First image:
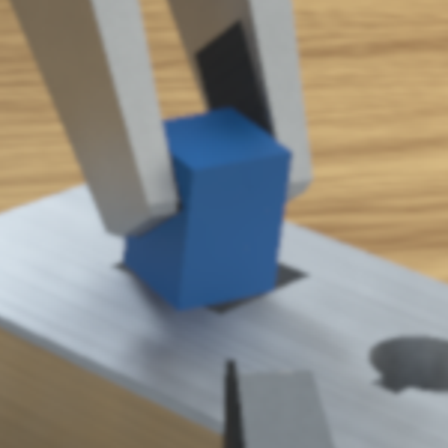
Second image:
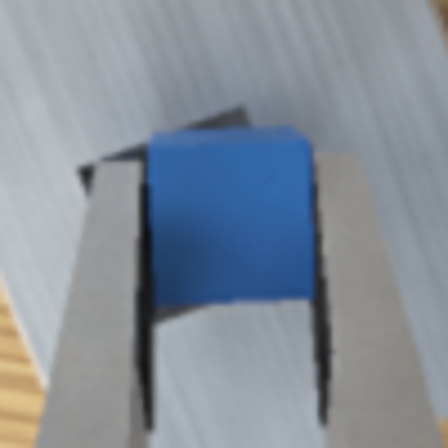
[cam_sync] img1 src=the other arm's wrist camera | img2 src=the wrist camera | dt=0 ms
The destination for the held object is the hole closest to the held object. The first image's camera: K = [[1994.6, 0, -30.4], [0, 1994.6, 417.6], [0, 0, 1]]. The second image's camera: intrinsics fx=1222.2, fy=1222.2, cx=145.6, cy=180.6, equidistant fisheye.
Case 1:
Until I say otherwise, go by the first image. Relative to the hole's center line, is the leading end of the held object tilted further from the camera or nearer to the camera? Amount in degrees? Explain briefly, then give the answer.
If it were straight, the held object would be seen about 66° from end-on
It's seen about 62° from end-on
Its rear end leans 66 - 62 = 4° nearer to the camera, so its leading end points further from the camera
Answer: Further, 4°
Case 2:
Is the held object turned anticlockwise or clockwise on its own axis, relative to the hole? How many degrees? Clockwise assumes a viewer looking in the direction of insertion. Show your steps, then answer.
Across its leading end, its midline runs from (149, 286) to (244, 267)
Matched to the hole, that would run from (161, 293) to (232, 259)
So it's rolled about 19° clockwise
Answer: Clockwise, 19°
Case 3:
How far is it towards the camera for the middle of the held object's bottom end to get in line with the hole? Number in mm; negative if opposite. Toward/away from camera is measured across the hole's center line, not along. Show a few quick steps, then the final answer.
Leading end at (197, 276), hole at (210, 270)
Gap along the axis ≈ 0.9 mm
Pushed straight in, it lands at (196, 281)
Its miss has a component of 12.4 px nearer to the camera
Scale that way ≈ 2.51 px/mm
Offset = 12.4 / 2.51 = 4.9 mm
Answer: -4.9
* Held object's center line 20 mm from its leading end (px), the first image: (209, 164)
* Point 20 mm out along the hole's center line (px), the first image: (223, 157)
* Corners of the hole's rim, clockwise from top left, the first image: (109, 266), (201, 230), (311, 275), (220, 314)
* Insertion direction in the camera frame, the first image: [-0.04, 0.87, 0.48]
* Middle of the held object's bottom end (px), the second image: (224, 197)
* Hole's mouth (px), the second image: (191, 219)
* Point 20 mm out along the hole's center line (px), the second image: (187, 252)
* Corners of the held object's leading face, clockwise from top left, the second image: (152, 132), (290, 126), (295, 262), (159, 268)
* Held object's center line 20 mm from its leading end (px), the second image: (230, 218)
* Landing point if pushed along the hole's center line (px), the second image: (224, 196)
